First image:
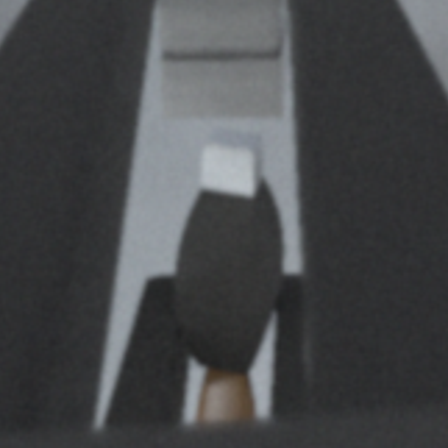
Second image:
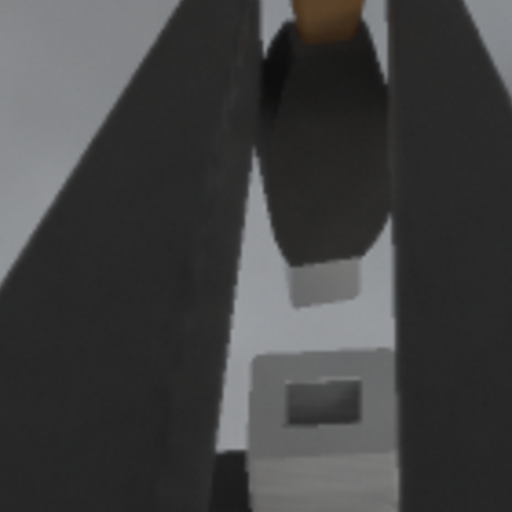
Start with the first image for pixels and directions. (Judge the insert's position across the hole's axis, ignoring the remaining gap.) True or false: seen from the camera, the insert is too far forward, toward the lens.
False
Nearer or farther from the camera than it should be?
farther
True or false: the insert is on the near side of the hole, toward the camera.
False
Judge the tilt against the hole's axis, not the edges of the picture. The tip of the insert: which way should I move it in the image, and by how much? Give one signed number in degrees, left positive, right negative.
3°
